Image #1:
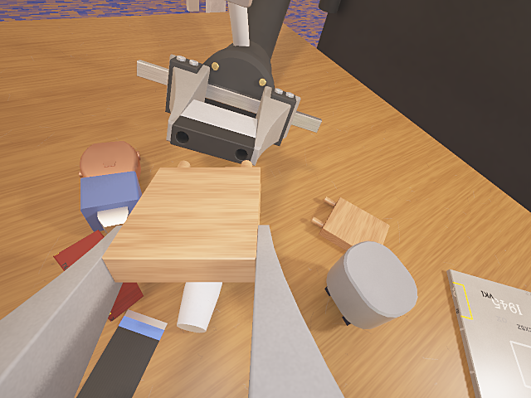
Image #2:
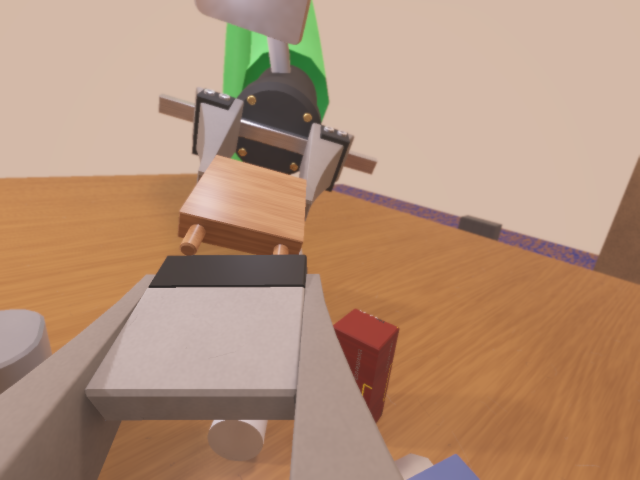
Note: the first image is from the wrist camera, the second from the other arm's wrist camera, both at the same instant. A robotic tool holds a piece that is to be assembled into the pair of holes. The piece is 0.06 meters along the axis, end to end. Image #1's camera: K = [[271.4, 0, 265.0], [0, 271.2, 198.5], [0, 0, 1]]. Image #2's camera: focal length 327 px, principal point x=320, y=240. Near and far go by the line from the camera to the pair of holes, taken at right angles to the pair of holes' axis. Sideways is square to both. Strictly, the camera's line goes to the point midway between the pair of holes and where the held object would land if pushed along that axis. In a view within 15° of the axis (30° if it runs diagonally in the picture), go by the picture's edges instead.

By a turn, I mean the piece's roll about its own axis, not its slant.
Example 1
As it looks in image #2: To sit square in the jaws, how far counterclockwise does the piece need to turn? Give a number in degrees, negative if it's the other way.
0.0
